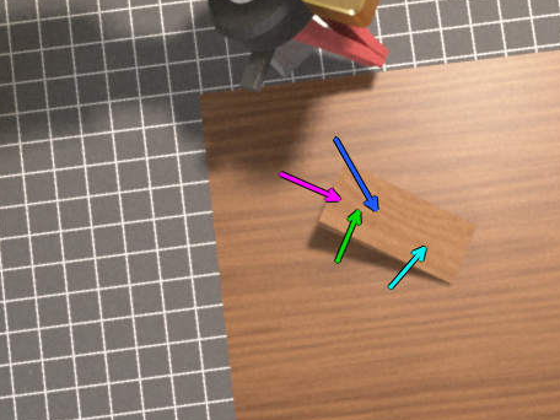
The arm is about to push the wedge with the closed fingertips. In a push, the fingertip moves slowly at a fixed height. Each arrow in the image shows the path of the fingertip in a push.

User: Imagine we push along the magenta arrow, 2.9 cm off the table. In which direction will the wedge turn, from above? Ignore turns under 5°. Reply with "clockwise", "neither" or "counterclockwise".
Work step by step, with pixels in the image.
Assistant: The push goes from (281, 174) to (337, 198).
In the image, it goes mostly right.
The center of mass is at (380, 216).
The push's line passes through the center of mass.
Pushing right, through the center of mass, slides it with almost no turn.
Answer: neither
